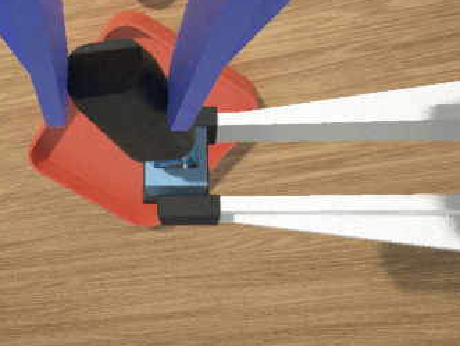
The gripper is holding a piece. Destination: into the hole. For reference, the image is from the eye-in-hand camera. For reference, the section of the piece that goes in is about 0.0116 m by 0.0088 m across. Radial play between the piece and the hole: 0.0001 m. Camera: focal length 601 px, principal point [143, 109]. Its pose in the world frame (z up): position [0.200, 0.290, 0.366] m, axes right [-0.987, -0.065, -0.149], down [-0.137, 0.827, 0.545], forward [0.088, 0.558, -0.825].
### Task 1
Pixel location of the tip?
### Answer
[175, 154]

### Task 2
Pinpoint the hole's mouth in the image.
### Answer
[175, 155]

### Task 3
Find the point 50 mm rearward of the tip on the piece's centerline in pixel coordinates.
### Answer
[109, 76]

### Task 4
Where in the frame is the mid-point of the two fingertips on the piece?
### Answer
[118, 102]

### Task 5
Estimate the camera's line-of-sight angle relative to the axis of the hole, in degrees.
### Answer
13°

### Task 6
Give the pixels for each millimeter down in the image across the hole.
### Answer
3.6

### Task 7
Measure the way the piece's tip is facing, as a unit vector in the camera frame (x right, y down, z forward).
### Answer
[0.31, 0.38, 0.87]

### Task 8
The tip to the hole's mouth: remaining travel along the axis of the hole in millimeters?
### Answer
Unclear from nearly end-on: probably 0 to 12 mm. A side view would settle it.

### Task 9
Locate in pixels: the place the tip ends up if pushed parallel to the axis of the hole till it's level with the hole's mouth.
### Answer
[175, 156]

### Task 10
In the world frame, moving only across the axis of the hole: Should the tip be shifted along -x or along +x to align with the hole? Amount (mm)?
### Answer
0 mm

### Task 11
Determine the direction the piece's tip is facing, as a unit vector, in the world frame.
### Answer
[-0.28, 0.78, -0.56]

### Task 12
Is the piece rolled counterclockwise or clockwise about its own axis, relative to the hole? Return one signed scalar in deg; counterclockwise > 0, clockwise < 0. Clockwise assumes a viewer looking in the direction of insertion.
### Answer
1

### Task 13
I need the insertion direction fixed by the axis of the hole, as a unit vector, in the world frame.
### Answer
[-0.01, 0.78, -0.63]

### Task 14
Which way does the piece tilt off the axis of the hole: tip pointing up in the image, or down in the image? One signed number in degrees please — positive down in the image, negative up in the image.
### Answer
5

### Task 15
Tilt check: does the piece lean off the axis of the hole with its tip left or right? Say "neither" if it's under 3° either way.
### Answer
right

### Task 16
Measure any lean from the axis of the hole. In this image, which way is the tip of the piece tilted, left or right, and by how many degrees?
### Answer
Right, 15 degrees
